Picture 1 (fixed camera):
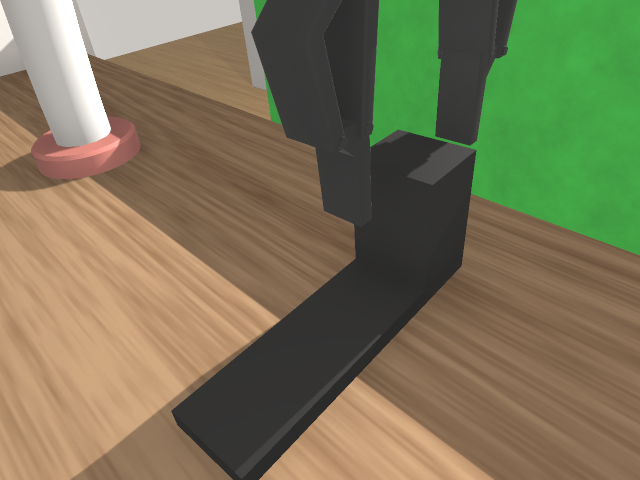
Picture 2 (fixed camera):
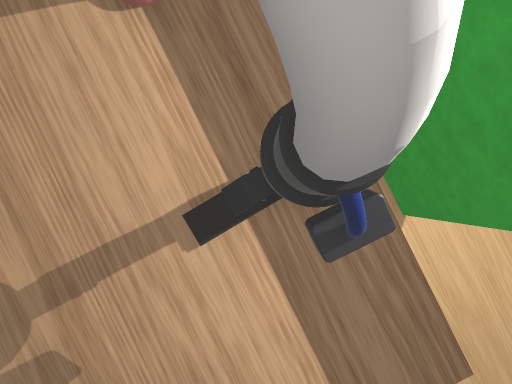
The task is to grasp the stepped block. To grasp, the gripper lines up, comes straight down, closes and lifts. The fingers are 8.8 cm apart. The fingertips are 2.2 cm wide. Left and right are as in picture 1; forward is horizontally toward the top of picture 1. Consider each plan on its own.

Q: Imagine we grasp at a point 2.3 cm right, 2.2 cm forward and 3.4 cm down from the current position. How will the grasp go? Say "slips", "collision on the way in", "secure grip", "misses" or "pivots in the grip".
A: collision on the way in

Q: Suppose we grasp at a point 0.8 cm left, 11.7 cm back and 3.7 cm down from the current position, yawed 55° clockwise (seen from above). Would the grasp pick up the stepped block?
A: No.

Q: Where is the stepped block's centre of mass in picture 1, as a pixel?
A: [383, 254]
